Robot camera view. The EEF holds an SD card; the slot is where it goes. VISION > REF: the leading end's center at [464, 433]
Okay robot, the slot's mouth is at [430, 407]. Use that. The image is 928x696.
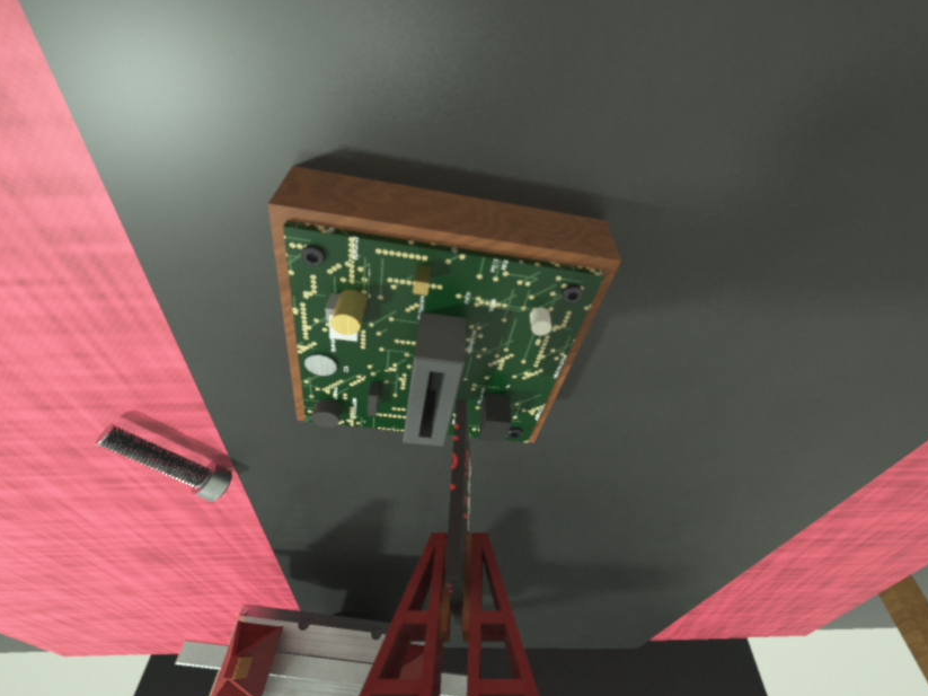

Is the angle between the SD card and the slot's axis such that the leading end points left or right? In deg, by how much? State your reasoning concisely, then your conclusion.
Leading end at [464, 433]
30 mm back along its center line: [457, 590]
If it were straight, that would be at [459, 590]
The difference has a component of 2.5 px left
At about 6.06 px/mm, that's 2.5 / 6.06 = 0.4 mm
Its back end leans asin(0.4 / 30) = 1° that way, so its leading end points right
Final answer: Right, 1 degree
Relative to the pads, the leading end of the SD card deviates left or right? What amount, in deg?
Left, 1 degree
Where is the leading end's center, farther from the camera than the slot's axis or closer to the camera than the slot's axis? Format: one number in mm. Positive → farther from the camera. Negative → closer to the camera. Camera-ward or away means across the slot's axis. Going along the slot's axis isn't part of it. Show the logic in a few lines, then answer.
Leading end at [464, 433], slot at [430, 407]
Gap along the axis ≈ 8.9 mm
Pushed straight in, it lands at [464, 399]
Its miss has a component of 9.1 px closer to the camera
Scale that way ≈ 2.66 px/mm
Offset = 9.1 / 2.66 = 3.4 mm
Final answer: -3.4
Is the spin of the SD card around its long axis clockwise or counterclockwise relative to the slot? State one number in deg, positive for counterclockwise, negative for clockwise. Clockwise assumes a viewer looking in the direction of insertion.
12
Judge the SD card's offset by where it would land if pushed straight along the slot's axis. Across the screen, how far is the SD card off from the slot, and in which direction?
7.6 mm to the right
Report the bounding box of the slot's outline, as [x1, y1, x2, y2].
[418, 371, 445, 438]
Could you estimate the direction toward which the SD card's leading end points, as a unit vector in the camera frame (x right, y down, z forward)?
[-0.01, -0.68, 0.73]
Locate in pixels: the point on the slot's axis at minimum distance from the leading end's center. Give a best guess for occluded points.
[427, 441]
